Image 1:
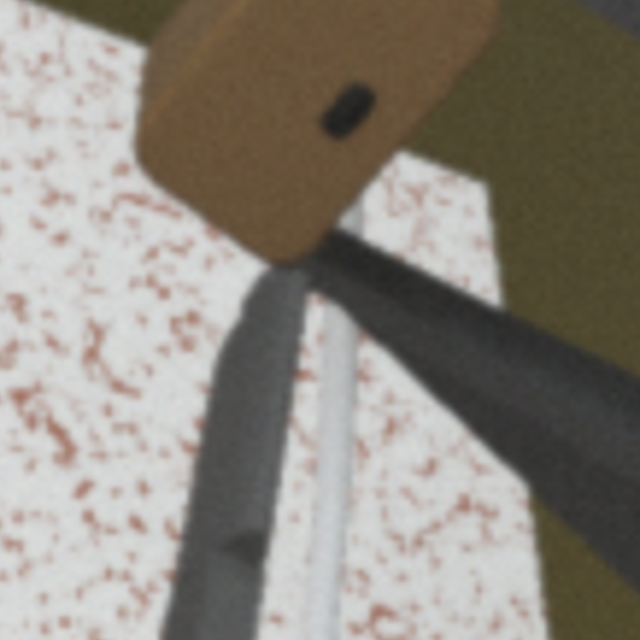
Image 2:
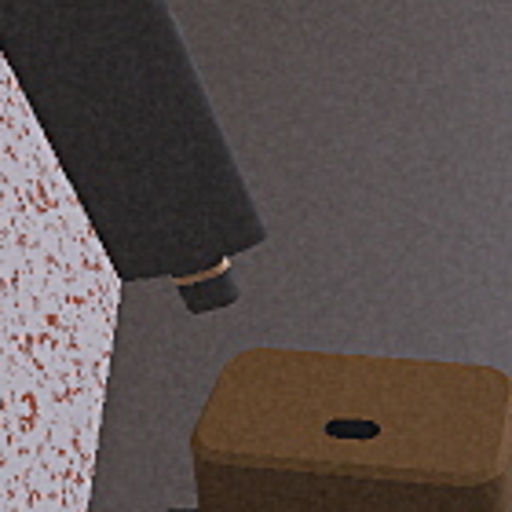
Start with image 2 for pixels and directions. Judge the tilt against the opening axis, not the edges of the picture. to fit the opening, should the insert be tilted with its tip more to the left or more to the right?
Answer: left

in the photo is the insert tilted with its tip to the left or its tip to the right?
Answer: right

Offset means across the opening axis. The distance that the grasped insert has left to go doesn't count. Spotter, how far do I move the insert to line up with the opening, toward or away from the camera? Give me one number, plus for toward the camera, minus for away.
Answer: +2.3 mm

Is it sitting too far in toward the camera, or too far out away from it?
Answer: Too far out away from it

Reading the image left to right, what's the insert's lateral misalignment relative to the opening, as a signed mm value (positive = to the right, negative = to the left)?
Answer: -10.9 mm

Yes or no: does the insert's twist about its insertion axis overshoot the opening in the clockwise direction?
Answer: No
